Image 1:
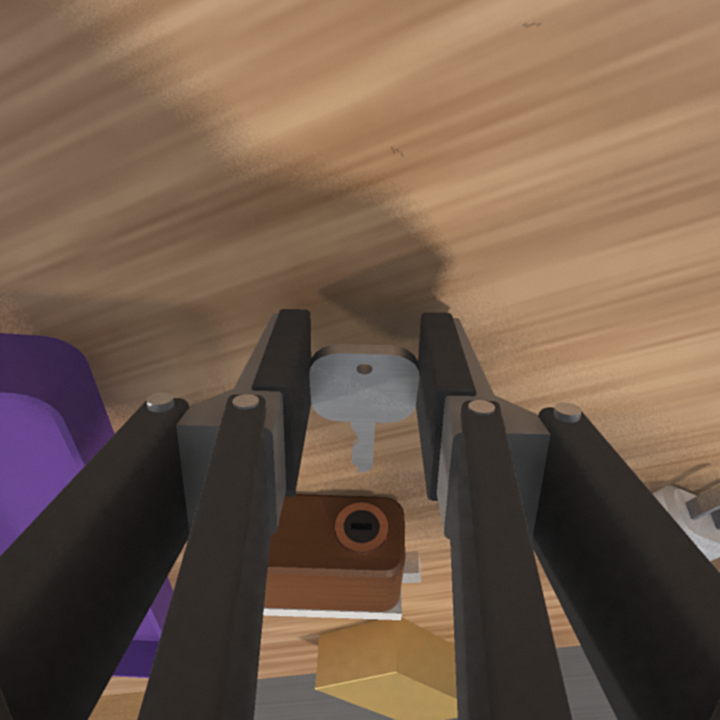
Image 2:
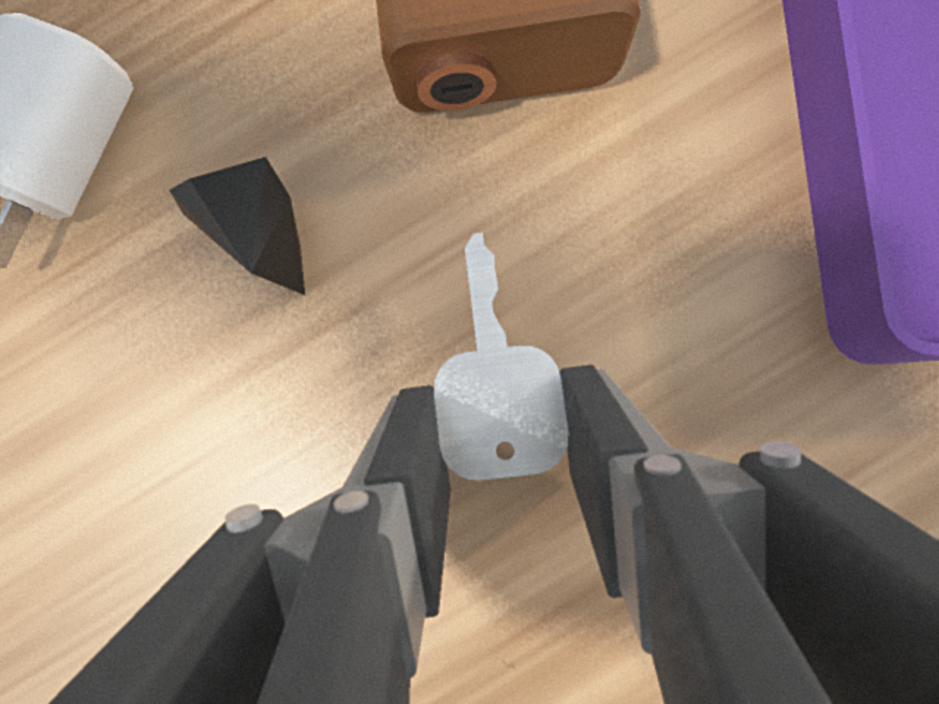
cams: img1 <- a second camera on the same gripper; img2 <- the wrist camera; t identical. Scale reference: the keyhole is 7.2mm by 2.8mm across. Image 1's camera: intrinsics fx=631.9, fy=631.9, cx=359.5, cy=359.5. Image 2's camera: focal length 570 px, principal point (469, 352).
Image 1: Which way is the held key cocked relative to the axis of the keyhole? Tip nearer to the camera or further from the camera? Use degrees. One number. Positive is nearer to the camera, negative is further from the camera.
0
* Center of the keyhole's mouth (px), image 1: (361, 526)
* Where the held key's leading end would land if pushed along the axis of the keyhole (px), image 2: (459, 89)
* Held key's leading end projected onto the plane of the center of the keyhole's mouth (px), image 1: (360, 524)
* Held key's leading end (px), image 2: (478, 234)
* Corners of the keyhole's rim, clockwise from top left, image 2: (440, 87), (472, 83), (472, 90), (442, 94)
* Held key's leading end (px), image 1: (361, 469)
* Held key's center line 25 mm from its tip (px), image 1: (362, 420)
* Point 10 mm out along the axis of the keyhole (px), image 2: (462, 129)
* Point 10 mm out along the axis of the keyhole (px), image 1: (362, 511)
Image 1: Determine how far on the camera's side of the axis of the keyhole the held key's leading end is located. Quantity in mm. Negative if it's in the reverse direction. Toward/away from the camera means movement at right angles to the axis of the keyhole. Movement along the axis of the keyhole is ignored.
-0.5
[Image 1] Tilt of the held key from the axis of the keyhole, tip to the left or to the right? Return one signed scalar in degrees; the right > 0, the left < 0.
0
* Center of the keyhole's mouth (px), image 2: (457, 89)
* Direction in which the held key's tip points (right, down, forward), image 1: [-0.01, 0.67, 0.74]
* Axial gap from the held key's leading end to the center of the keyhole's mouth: 35.0 mm
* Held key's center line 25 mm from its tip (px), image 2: (491, 344)
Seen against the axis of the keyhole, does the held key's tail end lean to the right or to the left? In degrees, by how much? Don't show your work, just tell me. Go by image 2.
0 degrees
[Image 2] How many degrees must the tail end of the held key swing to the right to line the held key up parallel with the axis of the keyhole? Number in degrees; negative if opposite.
0
